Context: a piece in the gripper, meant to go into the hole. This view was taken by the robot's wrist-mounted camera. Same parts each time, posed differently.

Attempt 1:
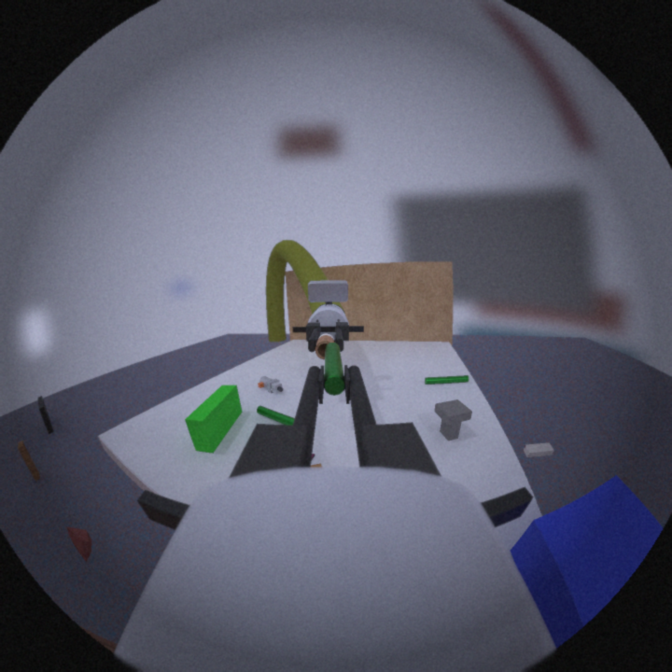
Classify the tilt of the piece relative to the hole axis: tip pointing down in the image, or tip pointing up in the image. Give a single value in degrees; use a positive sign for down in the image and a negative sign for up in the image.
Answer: -1

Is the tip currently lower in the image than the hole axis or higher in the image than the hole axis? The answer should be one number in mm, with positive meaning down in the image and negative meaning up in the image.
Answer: -2.9

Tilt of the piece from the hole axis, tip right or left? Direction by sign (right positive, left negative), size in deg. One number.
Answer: -1

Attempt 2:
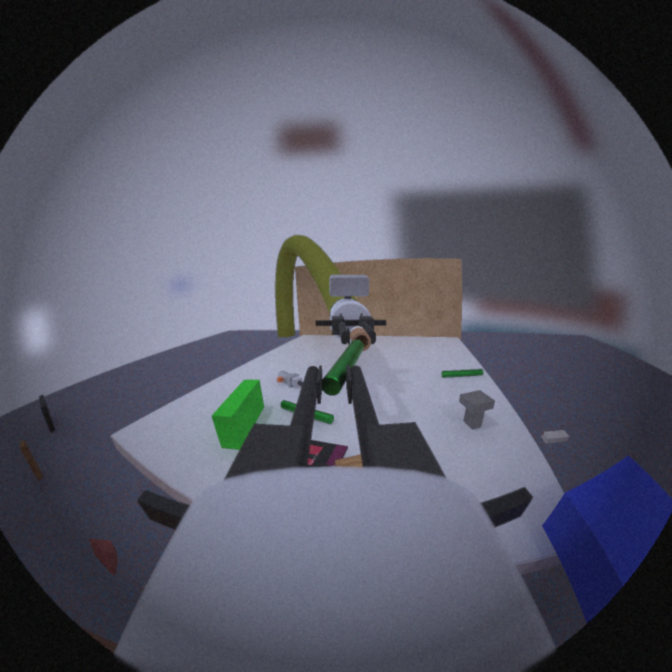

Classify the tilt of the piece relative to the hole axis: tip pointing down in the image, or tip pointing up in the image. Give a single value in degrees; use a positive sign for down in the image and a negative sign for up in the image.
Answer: -3

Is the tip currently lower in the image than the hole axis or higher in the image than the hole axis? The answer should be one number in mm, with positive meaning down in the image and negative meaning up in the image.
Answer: 1.1

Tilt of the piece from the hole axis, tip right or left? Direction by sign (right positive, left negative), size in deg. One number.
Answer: 16
